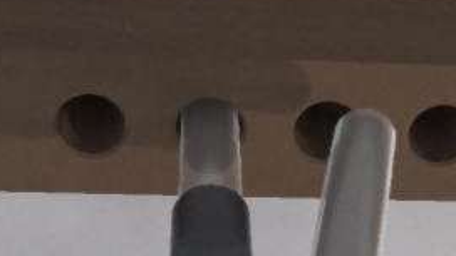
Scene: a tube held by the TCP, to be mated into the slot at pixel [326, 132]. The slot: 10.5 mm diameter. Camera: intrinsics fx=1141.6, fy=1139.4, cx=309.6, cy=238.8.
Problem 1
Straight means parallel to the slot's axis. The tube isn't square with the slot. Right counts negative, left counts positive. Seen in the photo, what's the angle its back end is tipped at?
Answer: 11°
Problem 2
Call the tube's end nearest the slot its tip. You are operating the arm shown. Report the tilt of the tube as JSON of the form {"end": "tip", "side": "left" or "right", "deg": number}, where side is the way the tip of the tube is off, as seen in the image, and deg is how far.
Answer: {"end": "tip", "side": "right", "deg": 11}
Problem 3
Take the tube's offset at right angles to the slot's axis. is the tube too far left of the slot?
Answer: no
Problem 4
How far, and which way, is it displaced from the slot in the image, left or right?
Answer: 6 mm right
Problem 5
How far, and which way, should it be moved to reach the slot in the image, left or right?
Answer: 6 mm left
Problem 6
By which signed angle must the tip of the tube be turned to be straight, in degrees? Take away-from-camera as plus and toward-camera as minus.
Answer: -2°
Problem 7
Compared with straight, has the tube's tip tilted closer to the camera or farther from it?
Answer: Farther from the camera.
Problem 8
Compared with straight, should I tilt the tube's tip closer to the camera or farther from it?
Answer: Closer to the camera.
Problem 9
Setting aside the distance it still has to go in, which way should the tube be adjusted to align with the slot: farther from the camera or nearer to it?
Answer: Farther
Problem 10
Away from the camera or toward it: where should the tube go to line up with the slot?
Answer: Away from it
